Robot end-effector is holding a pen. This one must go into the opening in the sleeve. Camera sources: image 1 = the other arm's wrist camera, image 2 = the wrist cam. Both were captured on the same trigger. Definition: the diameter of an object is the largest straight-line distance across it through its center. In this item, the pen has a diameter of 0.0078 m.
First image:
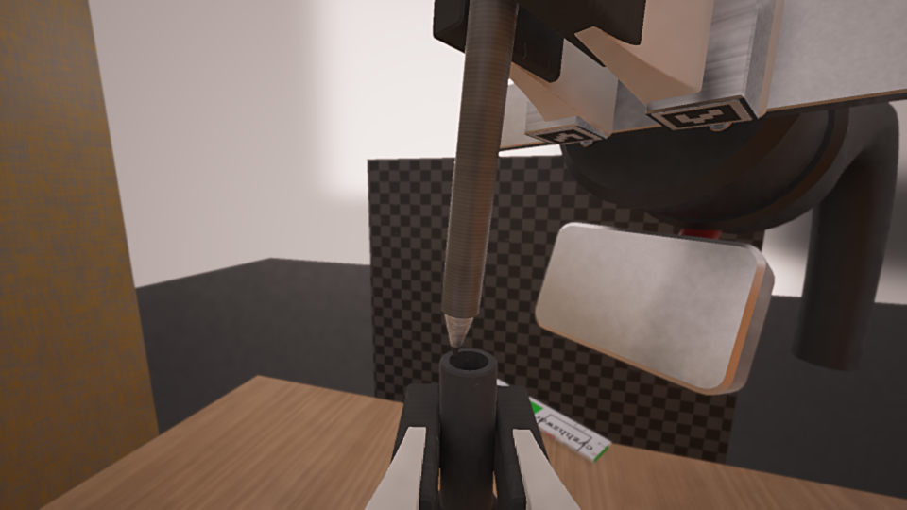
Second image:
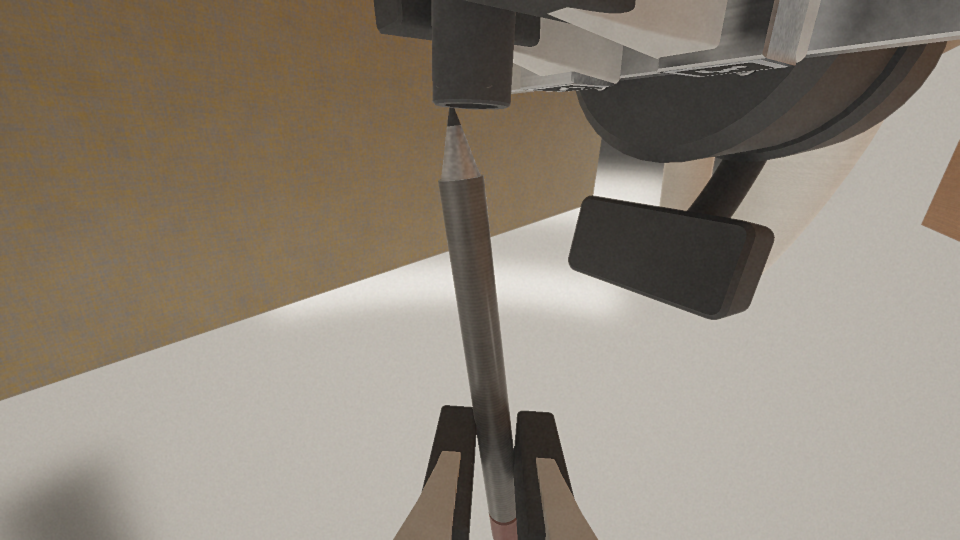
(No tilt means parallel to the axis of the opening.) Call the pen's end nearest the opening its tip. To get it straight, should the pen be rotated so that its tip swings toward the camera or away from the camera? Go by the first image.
Toward the camera
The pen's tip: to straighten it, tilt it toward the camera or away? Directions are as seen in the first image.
Toward, by 7°.
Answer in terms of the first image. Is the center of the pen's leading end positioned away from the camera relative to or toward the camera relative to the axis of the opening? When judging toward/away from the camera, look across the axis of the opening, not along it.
Away
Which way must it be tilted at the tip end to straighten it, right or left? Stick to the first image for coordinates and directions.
right
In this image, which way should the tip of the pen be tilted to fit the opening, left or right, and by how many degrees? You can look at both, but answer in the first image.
Right, 5 degrees
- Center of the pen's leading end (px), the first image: [454, 355]
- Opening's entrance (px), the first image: [468, 360]
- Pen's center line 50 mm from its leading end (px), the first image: [483, 102]
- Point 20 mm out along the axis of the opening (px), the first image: [470, 266]
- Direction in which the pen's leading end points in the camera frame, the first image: [-0.10, 0.95, 0.30]
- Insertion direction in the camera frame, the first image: [-0.01, 0.98, 0.18]
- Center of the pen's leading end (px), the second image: [451, 107]
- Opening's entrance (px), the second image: [471, 106]
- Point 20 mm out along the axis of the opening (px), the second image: [468, 232]
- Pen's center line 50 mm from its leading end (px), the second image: [486, 372]
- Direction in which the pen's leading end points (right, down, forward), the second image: [-0.12, -0.93, -0.34]
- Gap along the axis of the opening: 0.2 mm
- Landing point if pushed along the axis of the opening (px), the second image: [451, 106]
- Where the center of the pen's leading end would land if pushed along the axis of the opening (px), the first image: [454, 356]
